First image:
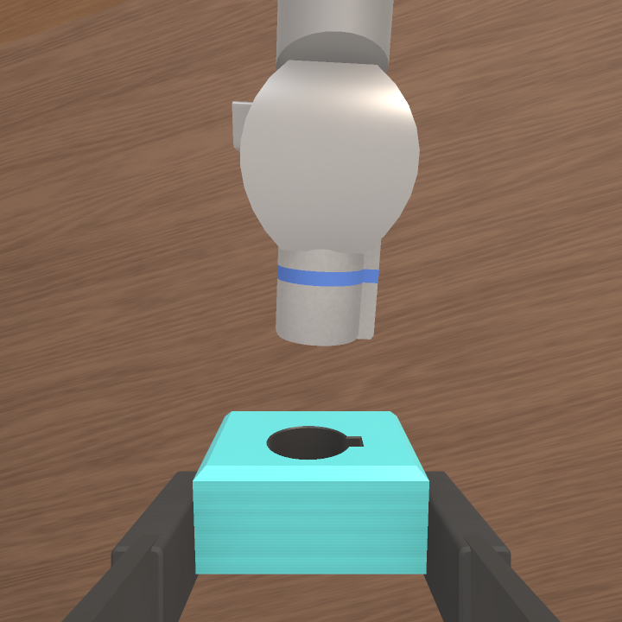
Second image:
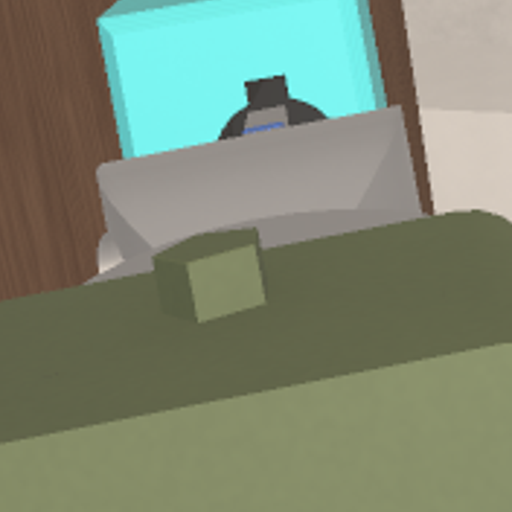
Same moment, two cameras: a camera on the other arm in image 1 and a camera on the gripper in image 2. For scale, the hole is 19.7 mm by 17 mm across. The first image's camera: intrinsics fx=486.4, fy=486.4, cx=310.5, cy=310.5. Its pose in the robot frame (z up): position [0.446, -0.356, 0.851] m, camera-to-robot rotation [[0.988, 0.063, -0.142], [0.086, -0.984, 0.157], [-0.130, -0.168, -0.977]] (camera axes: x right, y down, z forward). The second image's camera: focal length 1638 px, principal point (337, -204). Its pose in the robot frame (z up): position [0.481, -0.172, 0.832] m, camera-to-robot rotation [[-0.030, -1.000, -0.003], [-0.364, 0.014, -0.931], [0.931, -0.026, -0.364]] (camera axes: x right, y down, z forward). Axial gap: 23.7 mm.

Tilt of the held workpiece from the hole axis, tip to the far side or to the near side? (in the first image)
far side
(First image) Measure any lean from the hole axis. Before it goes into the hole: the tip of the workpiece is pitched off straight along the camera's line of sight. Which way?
Away from the lens
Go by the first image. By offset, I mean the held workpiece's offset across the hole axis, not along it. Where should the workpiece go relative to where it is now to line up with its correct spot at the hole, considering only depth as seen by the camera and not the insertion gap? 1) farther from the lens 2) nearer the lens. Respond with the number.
1
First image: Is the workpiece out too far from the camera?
No
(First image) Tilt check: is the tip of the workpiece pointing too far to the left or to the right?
left
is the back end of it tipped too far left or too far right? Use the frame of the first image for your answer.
right
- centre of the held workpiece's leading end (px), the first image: (317, 334)
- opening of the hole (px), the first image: (308, 441)
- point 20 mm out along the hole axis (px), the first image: (308, 348)
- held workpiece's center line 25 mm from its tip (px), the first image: (323, 205)
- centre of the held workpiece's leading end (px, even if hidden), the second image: (284, 200)
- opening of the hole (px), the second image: (280, 164)
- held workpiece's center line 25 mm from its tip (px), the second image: (279, 258)
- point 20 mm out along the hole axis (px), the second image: (263, 210)
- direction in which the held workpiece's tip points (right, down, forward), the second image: [-0.01, 0.01, 1.00]
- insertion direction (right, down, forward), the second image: [0.07, -0.05, 1.00]
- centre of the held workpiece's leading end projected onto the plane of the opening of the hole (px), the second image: (302, 146)
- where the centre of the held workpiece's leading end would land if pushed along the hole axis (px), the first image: (316, 447)
